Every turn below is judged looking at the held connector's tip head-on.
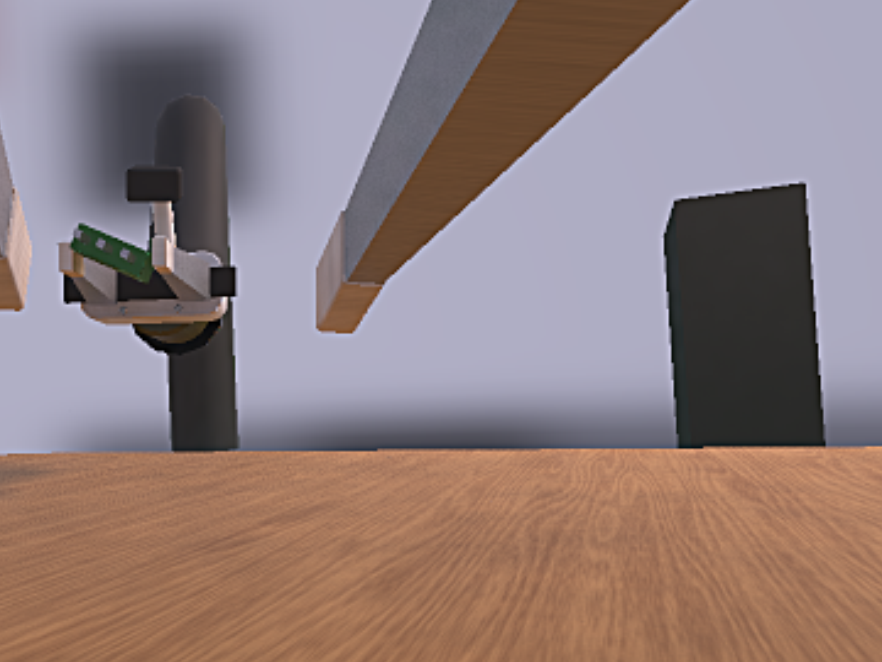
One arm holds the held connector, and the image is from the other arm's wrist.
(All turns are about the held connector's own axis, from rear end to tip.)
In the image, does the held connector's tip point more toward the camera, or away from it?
toward
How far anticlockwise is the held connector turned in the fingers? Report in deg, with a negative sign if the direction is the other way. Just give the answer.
-25
